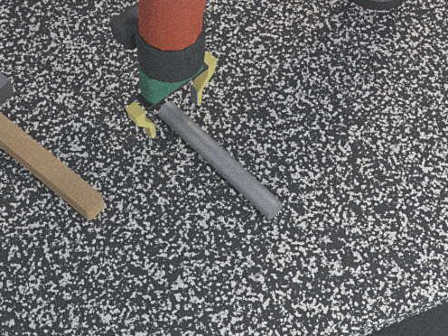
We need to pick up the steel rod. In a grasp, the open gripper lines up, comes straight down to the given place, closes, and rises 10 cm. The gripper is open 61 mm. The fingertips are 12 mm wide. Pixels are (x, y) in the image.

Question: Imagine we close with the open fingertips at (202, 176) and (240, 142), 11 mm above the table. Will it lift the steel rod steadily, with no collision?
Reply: Yes.
